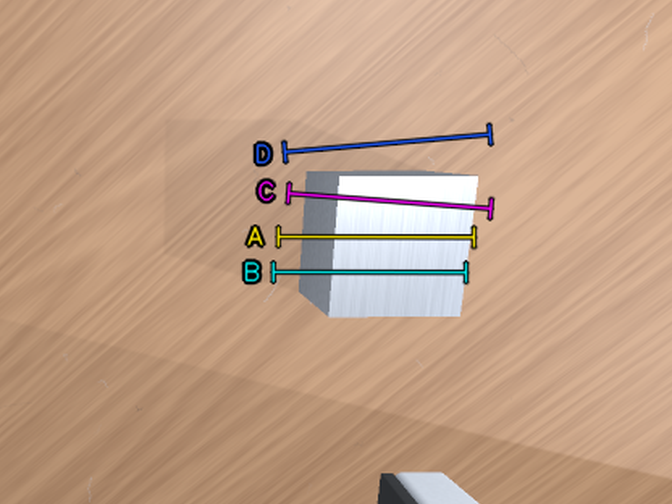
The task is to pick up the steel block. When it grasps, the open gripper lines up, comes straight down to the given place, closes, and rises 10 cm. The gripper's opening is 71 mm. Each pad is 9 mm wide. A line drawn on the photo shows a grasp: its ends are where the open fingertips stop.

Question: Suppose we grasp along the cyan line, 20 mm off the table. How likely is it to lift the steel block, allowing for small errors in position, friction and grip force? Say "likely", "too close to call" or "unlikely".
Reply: likely
